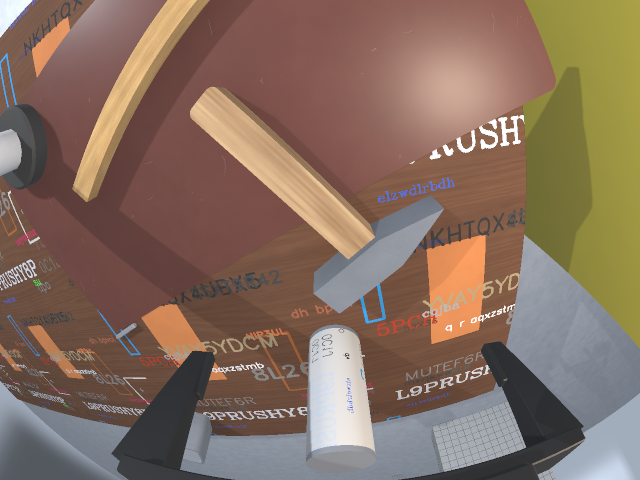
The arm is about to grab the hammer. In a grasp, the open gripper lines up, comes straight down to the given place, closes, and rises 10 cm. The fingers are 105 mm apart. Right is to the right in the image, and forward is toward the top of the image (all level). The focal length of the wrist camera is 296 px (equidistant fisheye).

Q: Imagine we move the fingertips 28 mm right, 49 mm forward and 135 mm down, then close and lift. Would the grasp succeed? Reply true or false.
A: false

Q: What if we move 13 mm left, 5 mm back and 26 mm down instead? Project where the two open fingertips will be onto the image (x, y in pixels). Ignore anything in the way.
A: (204, 318) and (431, 317)

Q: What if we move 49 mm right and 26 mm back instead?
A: (342, 397) and (540, 367)

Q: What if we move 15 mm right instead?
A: (253, 358) and (511, 342)
